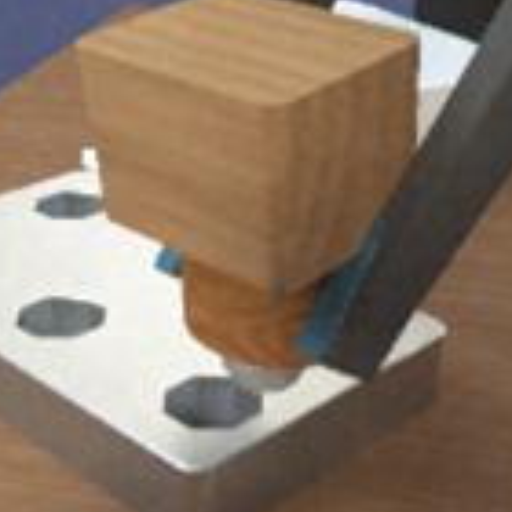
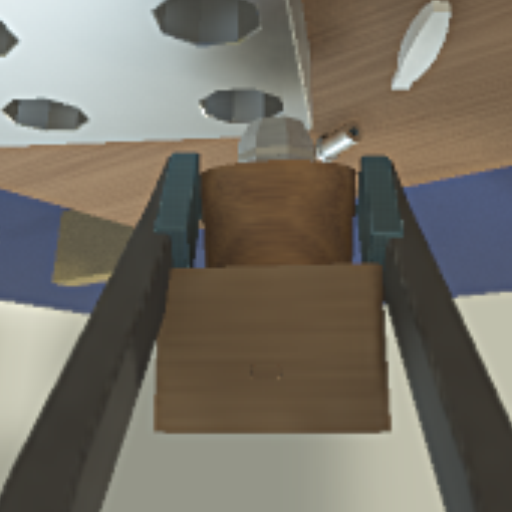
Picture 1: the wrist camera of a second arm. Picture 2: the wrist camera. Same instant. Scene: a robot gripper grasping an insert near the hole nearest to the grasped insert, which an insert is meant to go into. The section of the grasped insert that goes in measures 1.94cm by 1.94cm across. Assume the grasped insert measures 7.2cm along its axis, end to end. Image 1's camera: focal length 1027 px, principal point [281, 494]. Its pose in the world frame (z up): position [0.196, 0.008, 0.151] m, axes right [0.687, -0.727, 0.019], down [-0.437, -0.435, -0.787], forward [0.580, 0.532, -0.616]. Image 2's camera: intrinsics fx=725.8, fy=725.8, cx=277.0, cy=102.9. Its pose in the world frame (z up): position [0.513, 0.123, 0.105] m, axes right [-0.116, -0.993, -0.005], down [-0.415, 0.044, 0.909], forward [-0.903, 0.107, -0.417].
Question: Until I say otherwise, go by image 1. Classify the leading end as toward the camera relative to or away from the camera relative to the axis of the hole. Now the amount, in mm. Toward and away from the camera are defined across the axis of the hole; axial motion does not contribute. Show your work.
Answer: Image 1: leading end at [267, 375], hole at [213, 401]
Image 2: leading end at [276, 124], hole at [241, 107]
Let g be the gap along the axis, d the offset away from image 1's camera, and s the offset to the right in image 1
s ≈ 12.2 mm
In image 1 it looks 5.4 mm out along the axis: 0.84 g + 0.54 d - 0.02 s = 5.4
In image 2 it looks 4.3 mm out along the axis: 0.91 g - 0.23 d - 0.34 s = 4.3
Solving: g = 8.6 mm, d = -2.9 mm
Answer: Toward, 2.9 mm
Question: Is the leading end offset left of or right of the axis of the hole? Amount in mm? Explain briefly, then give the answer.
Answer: Leading end at [267, 375], hole at [213, 401]
Gap along the axis ≈ 8.5 mm
Pushed straight in, it lands at [266, 407]
Its miss has a component of 53.4 px right
Scale that way ≈ 4.37 px/mm
Offset = 53.4 / 4.37 = 12.2 mm
Answer: Right, 12.2 mm
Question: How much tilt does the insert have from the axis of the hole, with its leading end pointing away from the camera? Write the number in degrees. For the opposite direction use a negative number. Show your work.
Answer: If it were straight, the insert would be seen about 59° from end-on
It's seen about 54° from end-on
Its back end leans 59 - 54 = 5° toward the camera, so its leading end points away from the camera
Answer: 5
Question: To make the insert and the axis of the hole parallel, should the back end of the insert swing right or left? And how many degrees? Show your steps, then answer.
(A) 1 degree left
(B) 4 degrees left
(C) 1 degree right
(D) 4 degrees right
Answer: Leading end at [267, 375]
50 mm back along its center line: [253, 160]
If it were straight, that would be at [269, 153]
The difference has a component of 16.4 px left
At about 5.21 px/mm, that's 16.4 / 5.21 = 3.1 mm
Its back end leans asin(3.1 / 50) = 4° that way, so its leading end points right
Answer: D
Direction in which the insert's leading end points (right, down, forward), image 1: [0.04, 0.74, 0.67]
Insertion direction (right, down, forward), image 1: [-0.02, 0.79, 0.62]
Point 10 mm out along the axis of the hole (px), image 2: [241, 140]
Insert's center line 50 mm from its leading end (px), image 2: [279, 323]
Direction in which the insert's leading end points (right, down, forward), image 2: [-0.01, -0.94, 0.33]
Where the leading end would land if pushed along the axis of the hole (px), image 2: [277, 95]
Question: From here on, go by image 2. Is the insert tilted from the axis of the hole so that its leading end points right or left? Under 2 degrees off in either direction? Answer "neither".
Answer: neither
